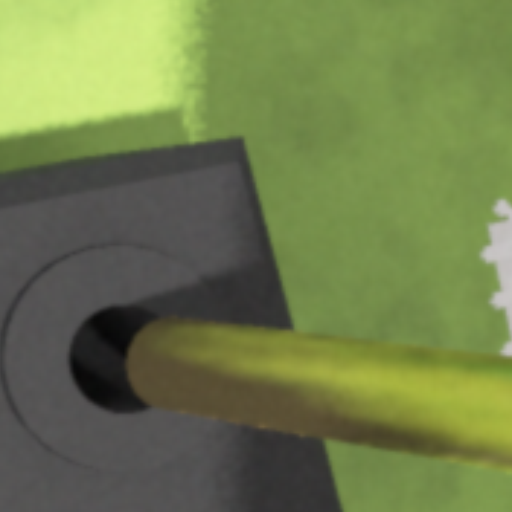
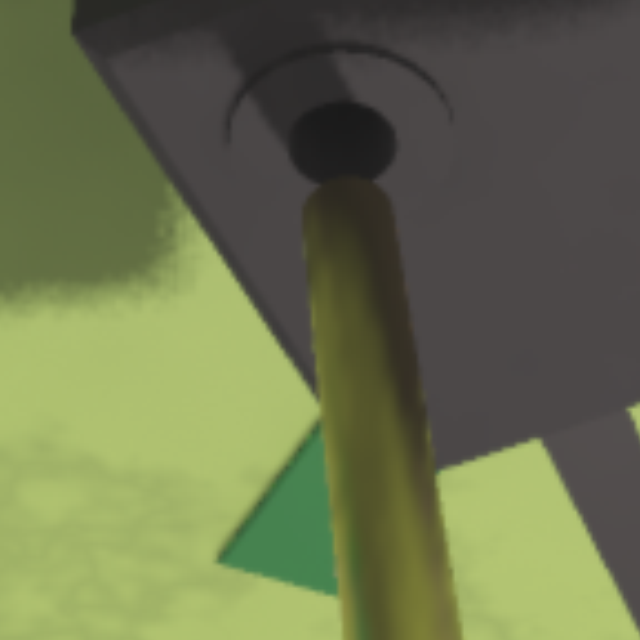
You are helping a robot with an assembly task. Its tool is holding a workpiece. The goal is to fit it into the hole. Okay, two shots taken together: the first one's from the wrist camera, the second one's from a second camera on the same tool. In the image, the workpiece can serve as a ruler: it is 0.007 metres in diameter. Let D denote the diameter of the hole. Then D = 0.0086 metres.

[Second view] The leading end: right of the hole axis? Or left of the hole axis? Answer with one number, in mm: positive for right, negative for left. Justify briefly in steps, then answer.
Leading end at [347, 216], hole at [342, 145]
Gap along the axis ≈ 8.4 mm
Pushed straight in, it lands at [342, 146]
Its miss has a component of 0.0 px right
Scale that way ≈ 12.8 px/mm
Offset = 0.0 / 12.8 = 0.0 mm
Final answer: 0.0
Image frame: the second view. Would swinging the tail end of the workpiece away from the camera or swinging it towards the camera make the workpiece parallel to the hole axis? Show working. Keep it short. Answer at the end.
Leading end at [347, 216]
30 mm back along its center line: [381, 474]
If it were straight, that would be at [370, 515]
The difference has a component of 37.9 px towards the camera
At about 10.26 px/mm, that's 37.9 / 10.26 = 3.7 mm
Its tail end leans asin(3.7 / 30) = 7° that way, so its leading end points away from the camera
Final answer: away
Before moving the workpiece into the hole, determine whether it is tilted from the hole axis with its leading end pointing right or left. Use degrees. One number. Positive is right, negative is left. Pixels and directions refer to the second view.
-2
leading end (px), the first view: [171, 363]
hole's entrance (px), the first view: [126, 359]
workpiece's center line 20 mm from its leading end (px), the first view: [337, 388]
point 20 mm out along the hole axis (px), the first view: [245, 370]
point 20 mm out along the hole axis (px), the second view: [355, 321]
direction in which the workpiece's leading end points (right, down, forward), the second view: [-0.18, -0.63, 0.75]
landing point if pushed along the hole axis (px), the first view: [125, 359]
